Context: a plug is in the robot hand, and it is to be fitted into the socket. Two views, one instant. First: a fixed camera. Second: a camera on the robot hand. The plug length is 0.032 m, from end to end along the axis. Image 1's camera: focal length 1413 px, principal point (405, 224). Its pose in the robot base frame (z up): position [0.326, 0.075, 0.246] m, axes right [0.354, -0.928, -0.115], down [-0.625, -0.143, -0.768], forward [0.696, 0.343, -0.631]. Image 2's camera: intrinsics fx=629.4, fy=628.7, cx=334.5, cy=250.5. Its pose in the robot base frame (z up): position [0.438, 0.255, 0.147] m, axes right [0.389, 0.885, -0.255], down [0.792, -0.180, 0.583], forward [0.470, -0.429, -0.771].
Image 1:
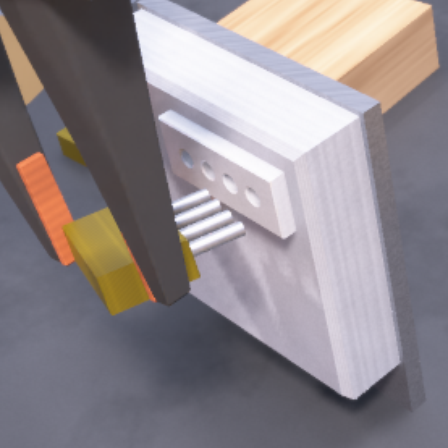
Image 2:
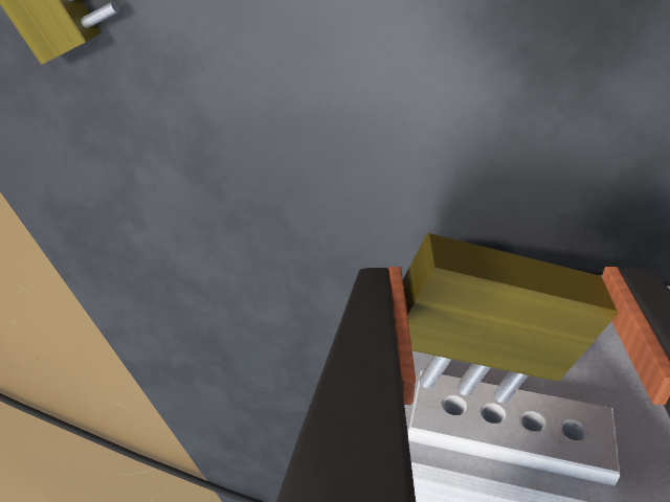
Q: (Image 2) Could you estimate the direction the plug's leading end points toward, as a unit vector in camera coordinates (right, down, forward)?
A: [-0.29, 0.72, 0.63]
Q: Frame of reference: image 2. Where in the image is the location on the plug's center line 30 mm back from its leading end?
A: (517, 280)
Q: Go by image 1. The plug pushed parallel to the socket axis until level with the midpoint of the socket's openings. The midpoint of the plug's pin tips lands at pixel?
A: (256, 189)
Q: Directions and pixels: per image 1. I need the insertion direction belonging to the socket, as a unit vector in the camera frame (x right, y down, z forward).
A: [0.70, -0.51, 0.50]
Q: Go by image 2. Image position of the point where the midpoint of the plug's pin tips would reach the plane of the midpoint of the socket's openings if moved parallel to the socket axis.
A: (440, 415)
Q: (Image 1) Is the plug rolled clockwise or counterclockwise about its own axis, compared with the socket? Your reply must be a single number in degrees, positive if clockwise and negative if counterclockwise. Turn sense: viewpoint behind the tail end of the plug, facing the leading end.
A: -15
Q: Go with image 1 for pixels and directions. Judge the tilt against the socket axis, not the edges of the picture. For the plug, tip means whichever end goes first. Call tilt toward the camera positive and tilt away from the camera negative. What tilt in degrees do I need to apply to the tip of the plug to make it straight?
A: -14°
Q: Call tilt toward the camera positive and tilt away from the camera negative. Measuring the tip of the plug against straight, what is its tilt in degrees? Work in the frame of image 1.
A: +14°
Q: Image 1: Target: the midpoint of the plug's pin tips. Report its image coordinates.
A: (224, 210)
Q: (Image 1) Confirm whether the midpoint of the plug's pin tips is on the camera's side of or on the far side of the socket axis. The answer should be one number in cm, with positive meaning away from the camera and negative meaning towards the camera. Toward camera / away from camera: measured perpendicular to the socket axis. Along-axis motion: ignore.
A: -1.31
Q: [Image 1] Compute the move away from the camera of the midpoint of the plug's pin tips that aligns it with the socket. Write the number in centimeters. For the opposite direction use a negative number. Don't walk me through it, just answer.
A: 1.31
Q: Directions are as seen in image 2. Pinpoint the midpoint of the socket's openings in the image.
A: (512, 417)
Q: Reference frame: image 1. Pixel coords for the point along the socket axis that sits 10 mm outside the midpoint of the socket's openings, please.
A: (184, 199)
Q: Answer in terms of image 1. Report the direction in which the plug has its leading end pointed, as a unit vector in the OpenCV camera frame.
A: [0.88, -0.39, 0.29]
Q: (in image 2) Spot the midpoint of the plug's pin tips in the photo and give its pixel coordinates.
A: (445, 385)
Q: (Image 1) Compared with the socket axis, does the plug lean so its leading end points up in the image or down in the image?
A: down
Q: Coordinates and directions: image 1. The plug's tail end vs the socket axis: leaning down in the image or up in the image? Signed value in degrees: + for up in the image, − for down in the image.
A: 11
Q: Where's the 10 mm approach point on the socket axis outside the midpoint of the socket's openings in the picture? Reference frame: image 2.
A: (521, 384)
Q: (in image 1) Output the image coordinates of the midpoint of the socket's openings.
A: (218, 177)
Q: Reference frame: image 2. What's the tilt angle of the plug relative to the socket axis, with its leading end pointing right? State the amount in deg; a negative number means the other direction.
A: -17
